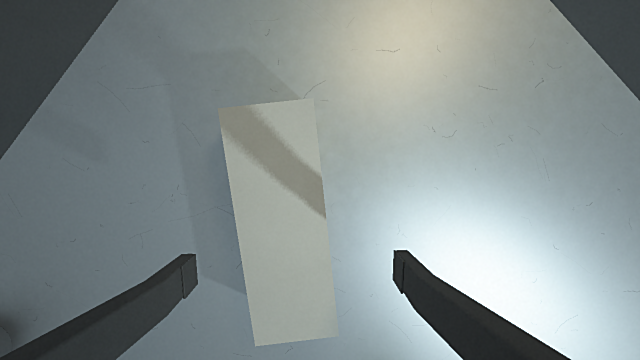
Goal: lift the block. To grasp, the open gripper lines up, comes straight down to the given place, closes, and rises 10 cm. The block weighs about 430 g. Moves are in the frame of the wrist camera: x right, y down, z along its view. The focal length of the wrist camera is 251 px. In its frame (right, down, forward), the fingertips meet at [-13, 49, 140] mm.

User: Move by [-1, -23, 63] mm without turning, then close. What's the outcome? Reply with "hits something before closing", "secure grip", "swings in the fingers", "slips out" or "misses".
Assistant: secure grip
